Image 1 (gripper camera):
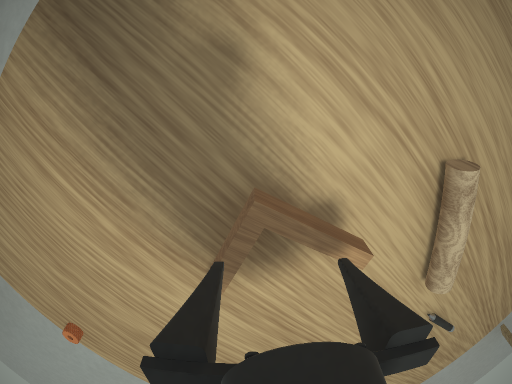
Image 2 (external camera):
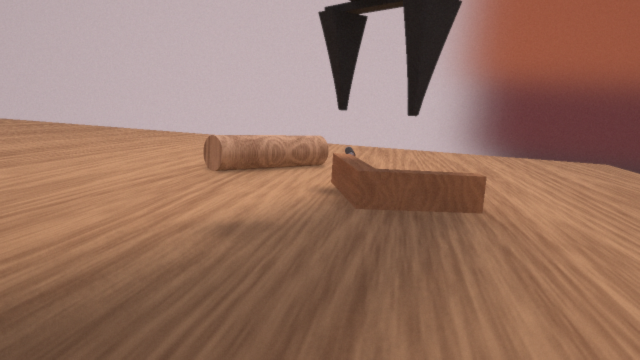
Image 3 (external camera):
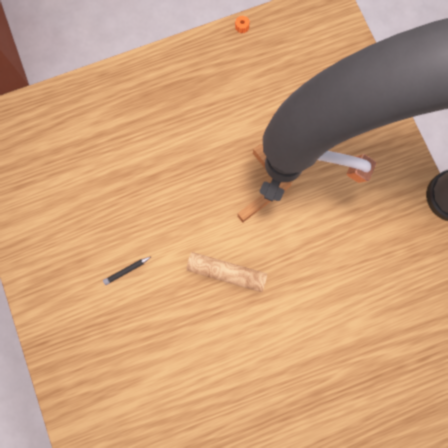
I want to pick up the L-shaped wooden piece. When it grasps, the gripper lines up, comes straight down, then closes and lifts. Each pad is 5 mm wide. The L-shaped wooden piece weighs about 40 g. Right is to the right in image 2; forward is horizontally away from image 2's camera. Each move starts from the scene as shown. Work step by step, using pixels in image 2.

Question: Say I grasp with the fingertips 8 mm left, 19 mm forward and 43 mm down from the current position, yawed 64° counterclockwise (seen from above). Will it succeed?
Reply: Open fingertips: [310, 169] and [399, 173]
Their height above the table: 18 mm
Way in: clear.
The fingers overlap it by 7 mm from their tips.
Width at the pads: 14 mm
Once gripped, the pads press on it head-on.
Weight: about 40 g
Center of mass: [381, 182], 20 mm horizontally from the middle of where it's gripped
The pads can hold that.
Answer: Yes

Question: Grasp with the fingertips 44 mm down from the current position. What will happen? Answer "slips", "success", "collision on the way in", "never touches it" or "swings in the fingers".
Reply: Open fingertips: [340, 170] and [403, 185]
Their height above the table: 18 mm
Way in: a finger hits the L-shaped wooden piece at [343, 160].
Answer: collision on the way in

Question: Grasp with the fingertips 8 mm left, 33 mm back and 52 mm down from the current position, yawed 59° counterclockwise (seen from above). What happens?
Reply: Open fingertips: [308, 194] and [411, 199]
Their height above the table: 9 mm
Way in: clear.
Between the pads: nothing. They close 5 mm to the side of it.
Answer: The fingers miss it, and close on air.

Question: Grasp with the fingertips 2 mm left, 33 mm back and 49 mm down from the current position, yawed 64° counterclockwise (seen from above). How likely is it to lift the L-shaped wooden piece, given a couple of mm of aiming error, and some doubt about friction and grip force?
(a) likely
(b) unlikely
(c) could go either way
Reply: Open fingertips: [318, 190] and [421, 194]
Their height above the table: 12 mm
Way in: clear.
Between the pads: nothing. They close 5 mm to the side of it.
Answer: b

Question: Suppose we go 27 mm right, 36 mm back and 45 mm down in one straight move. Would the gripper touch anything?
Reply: Path of the gripper's tip: [374, 112] to [418, 189]
Height above the table: 62 mm to 17 mm
After 53 mm, a finger hits the L-shaped wooden piece at [370, 167].
Answer: Yes.
